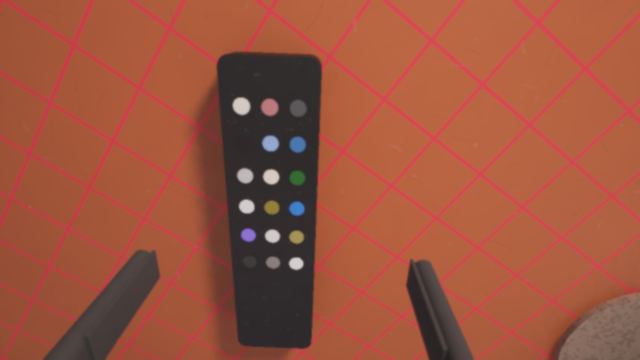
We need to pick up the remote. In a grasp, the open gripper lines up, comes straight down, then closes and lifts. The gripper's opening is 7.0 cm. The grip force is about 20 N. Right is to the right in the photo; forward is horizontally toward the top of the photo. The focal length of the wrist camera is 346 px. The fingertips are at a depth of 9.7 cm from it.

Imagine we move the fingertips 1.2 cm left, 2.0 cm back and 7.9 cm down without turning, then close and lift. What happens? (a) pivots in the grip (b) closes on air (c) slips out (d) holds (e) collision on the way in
d

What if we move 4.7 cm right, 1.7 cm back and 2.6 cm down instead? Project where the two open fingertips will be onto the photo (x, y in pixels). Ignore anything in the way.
[324, 258] and [516, 265]

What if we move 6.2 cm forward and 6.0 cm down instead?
[200, 23] and [389, 29]
